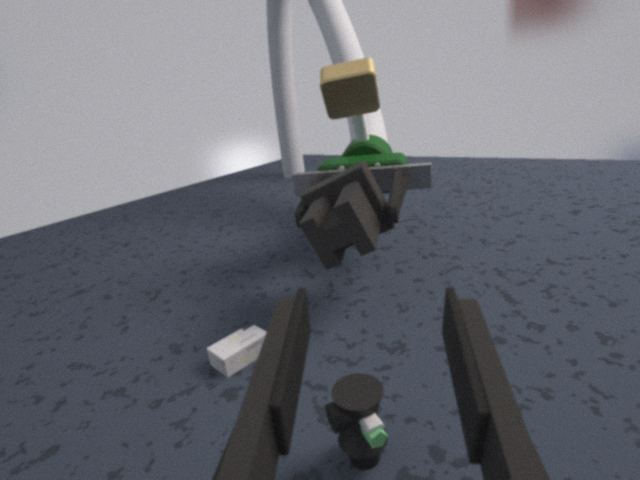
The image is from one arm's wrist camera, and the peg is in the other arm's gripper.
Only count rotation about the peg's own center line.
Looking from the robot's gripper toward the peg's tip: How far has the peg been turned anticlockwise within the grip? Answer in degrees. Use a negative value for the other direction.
-22

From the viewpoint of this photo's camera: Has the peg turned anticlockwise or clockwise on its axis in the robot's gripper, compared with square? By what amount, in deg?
22° anticlockwise

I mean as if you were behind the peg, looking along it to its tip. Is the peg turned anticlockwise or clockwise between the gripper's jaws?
clockwise

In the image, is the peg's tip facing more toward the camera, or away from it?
toward
